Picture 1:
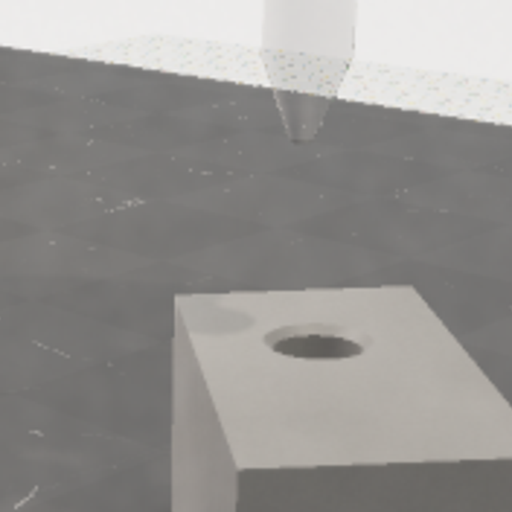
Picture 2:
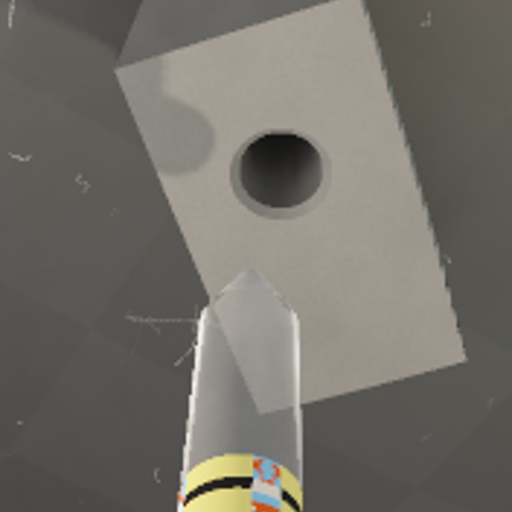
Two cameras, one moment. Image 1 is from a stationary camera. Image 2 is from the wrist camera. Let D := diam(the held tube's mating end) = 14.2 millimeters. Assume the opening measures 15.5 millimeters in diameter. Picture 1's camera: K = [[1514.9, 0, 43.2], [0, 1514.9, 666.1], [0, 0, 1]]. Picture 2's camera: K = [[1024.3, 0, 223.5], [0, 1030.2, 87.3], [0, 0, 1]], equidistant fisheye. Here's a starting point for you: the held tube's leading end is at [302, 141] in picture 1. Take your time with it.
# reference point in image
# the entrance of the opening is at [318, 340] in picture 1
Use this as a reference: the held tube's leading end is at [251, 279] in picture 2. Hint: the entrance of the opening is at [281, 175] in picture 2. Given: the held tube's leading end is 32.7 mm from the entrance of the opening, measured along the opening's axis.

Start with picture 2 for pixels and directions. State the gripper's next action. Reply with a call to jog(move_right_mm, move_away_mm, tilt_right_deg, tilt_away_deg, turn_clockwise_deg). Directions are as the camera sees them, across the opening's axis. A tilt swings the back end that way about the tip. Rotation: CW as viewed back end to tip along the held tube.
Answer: jog(4.5, -1.1, 0, -1, 0)
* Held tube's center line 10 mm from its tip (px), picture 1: [305, 75]
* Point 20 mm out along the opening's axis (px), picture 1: [326, 222]
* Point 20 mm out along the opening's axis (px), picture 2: [281, 231]
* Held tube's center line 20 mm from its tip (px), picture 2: [247, 359]
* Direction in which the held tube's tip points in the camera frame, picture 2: [0.05, -0.39, 0.92]
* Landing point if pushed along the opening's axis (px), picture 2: [255, 180]
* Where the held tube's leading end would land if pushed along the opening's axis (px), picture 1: [290, 341]
